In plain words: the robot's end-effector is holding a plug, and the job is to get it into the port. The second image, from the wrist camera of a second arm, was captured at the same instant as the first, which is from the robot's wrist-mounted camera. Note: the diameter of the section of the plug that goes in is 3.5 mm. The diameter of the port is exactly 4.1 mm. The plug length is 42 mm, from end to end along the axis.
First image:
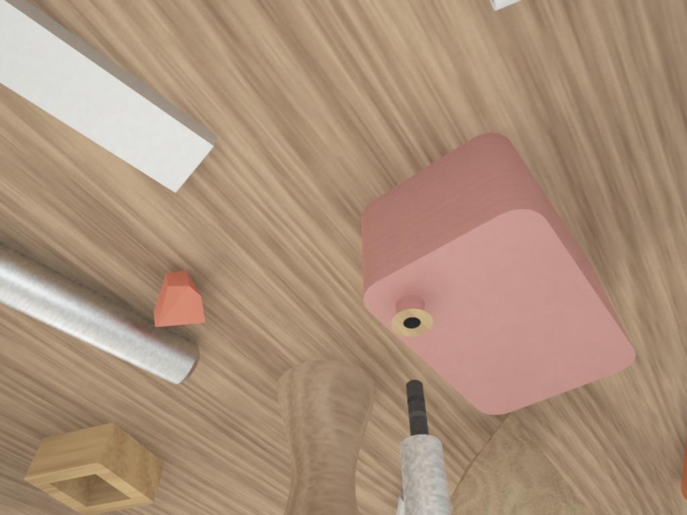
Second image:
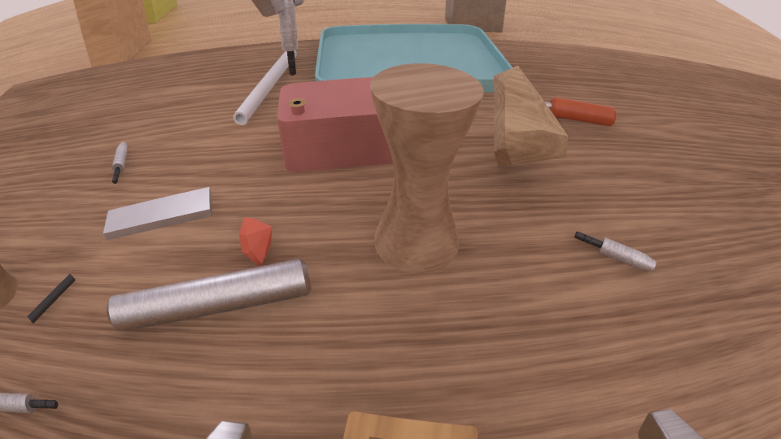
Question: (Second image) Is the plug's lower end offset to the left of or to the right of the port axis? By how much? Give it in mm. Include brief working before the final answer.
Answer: Tip at (292, 74), port at (297, 102)
Gap along the axis ≈ 16.4 mm
Pushed straight in, it lands at (296, 103)
Its miss has a component of 1.0 px to the left
Scale that way ≈ 1.95 px/mm
Offset = 1.0 / 1.95 = 0.5 mm
Answer: 0.5 mm left

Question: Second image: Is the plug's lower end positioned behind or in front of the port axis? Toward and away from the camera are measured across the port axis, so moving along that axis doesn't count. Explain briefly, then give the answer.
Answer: The second image: tip at (292, 74), port at (297, 102)
The first image: tip at (414, 382), port at (412, 322)
Let g be the gap along the axis, d the offset away from the second image's camera, and s the offset to the right in the second image
s ≈ -0.5 mm
In the second image it looks 14.2 mm out along the axis: 0.89 g + 0.46 d = 14.2
In the first image it looks -1.0 mm across the axis (right is positive): 0.83 d + 0.56 s = -1.0
Solving: g = 16.4 mm, d = -0.9 mm
Answer: In front
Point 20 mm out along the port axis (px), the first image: (420, 397)
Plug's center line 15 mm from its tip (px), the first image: (421, 450)
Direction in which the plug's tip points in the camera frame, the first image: [0.01, -0.66, 0.75]
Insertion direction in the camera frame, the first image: [0.01, -0.66, 0.75]
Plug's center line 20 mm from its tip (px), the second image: (289, 36)
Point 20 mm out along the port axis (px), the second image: (293, 67)
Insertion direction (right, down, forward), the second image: [-0.01, 0.73, 0.68]
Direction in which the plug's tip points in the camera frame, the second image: [-0.01, 0.73, 0.68]
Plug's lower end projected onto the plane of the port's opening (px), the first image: (407, 323)
